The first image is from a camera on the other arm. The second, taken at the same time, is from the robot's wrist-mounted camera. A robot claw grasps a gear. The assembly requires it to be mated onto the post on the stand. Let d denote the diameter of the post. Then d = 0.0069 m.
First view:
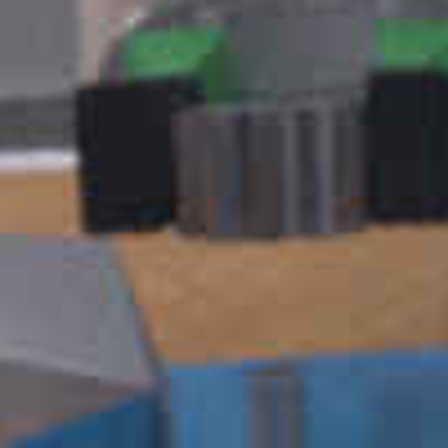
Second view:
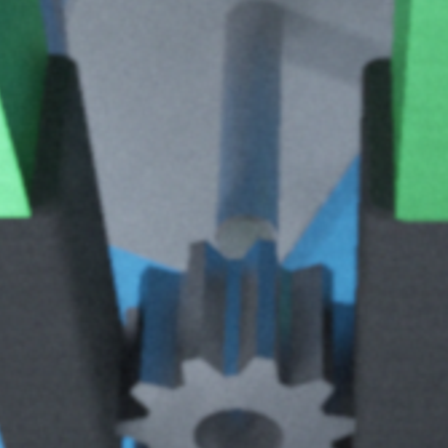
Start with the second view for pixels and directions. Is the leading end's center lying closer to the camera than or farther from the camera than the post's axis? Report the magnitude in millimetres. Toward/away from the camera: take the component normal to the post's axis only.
5 mm closer

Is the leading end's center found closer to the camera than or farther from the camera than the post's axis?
closer

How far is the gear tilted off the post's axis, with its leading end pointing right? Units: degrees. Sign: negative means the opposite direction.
0

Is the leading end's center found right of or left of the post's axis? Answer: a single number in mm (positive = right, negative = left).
0

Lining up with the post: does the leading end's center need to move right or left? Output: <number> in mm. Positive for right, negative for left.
0

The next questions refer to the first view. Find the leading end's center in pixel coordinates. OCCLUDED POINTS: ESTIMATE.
[273, 230]

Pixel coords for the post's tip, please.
[274, 369]

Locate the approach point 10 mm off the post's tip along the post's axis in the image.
[271, 284]

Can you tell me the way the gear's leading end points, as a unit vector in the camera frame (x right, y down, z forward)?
[0.03, 0.97, 0.23]

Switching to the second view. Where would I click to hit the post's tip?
[246, 241]

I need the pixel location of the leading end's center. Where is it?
[242, 323]

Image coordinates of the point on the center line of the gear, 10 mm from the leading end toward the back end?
[240, 401]

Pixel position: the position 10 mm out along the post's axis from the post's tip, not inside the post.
[244, 312]

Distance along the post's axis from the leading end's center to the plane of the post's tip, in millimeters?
16 mm

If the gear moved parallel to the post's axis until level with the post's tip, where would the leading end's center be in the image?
[246, 209]

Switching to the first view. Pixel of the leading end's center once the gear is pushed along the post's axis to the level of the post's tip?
[278, 360]
